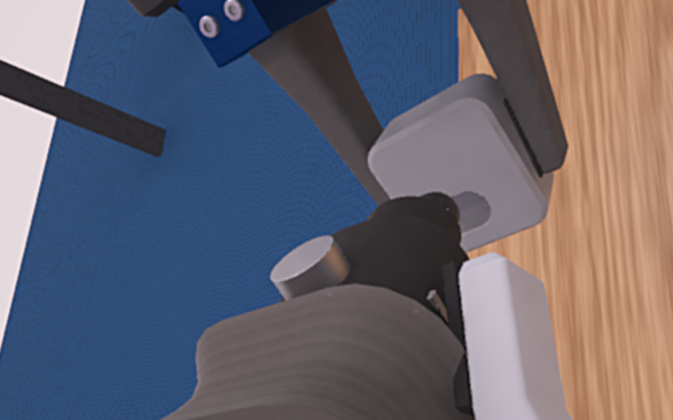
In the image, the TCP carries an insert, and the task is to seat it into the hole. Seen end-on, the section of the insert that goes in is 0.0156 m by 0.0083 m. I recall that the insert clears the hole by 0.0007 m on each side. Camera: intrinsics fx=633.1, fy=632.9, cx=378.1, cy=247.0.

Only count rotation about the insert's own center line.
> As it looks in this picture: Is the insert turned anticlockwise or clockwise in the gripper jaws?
clockwise
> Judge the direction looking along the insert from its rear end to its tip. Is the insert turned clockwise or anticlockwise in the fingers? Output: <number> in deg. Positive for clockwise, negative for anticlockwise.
5.0
